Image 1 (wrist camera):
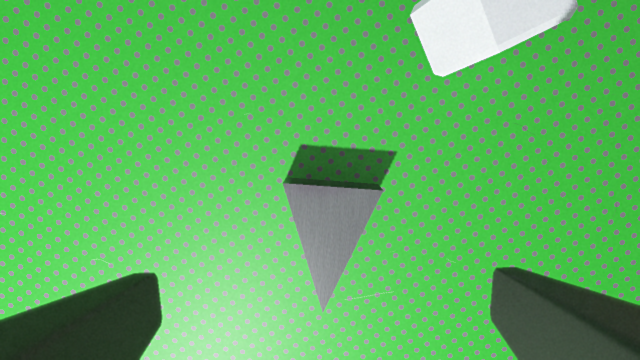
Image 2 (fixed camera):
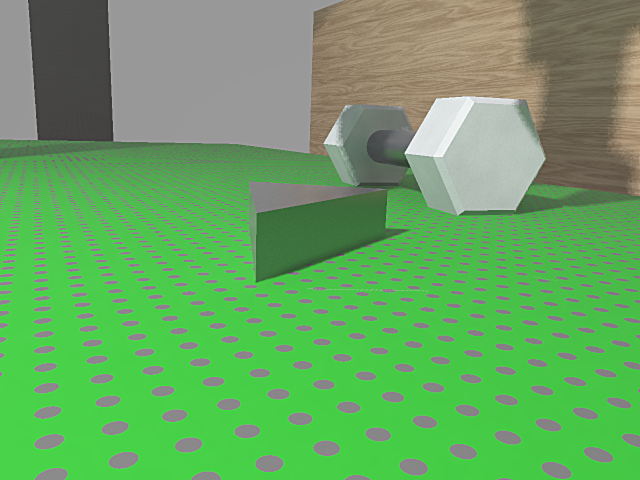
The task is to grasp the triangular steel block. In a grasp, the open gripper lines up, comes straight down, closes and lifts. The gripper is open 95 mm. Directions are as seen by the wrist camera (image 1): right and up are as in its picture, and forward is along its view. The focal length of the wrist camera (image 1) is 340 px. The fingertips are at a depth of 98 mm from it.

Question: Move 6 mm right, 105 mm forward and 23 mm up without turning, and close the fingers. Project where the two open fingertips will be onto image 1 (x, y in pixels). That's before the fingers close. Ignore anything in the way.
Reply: (252, 198) and (412, 195)

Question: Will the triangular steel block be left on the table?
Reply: No.
